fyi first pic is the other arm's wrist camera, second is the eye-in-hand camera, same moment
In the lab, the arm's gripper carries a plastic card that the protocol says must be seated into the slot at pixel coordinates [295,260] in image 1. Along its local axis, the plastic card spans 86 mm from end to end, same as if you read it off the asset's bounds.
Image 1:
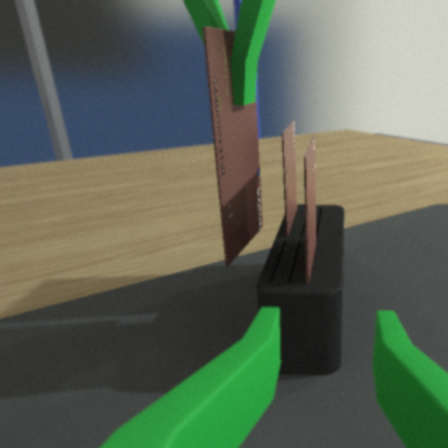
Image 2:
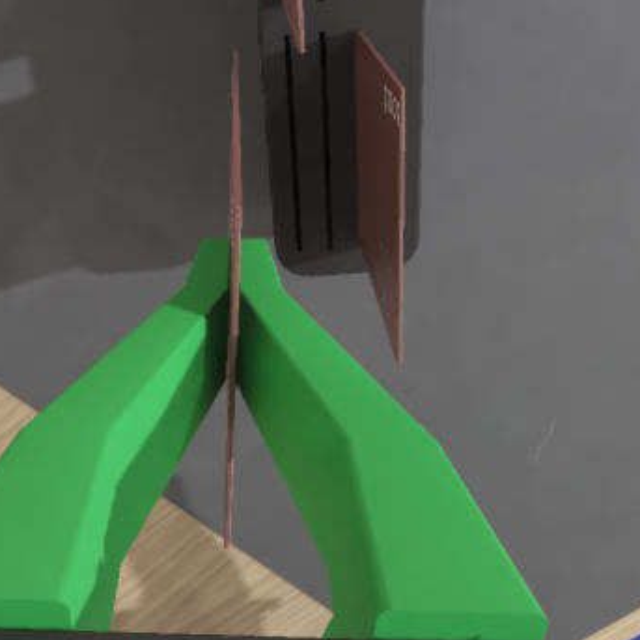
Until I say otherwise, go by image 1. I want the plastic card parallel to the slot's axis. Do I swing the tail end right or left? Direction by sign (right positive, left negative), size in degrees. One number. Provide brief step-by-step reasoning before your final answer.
Tip at (246, 245)
50 mm back along its center line: (238, 131)
If it were straight, that would be at (236, 131)
The difference has a component of 1.4 px right
At about 2.44 px/mm, that's 1.4 / 2.44 = 0.6 mm
Its tail end leans asin(0.6 / 50) = 1° that way, so its tip points left
Answer: -1
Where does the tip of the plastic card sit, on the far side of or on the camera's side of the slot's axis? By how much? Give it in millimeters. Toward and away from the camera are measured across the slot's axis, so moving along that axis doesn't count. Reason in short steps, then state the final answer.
Image 1: tip at (246, 245), slot at (295, 260)
Image 2: tip at (232, 167), slot at (326, 147)
Let g be the gap along the axis, d the offset away from image 1's camera, and s the offset to the right in image 1
s ≈ -22.4 mm
In image 1 it looks 7.4 mm out along the axis: 0.93 g + 0.37 d + 0.02 s = 7.4
In image 2 it looks -2.5 mm out along the axis: 0.34 g - 0.94 d + 0.08 s = -2.5
Solving: g = 7.1 mm, d = 3.3 mm
Answer: Far side, 3.3 mm
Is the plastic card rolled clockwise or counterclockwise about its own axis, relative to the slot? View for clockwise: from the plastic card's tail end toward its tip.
Clockwise
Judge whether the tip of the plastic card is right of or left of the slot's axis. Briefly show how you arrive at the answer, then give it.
Tip at (246, 245), slot at (295, 260)
Gap along the axis ≈ 7.1 mm
Pushed straight in, it lands at (247, 259)
Its miss has a component of 47.6 px left
Scale that way ≈ 2.13 px/mm
Offset = 47.6 / 2.13 = 22.3 mm
Answer: Left
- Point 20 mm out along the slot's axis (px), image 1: (293, 218)
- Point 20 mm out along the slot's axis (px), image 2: (336, 178)
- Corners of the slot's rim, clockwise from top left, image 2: (319, 35), (325, 35), (333, 246), (327, 246)
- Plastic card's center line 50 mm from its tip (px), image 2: (232, 268)
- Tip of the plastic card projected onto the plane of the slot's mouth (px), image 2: (232, 157)
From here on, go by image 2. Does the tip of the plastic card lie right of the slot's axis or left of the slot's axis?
Left
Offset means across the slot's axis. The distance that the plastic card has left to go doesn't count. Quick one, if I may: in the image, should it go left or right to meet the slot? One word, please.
right
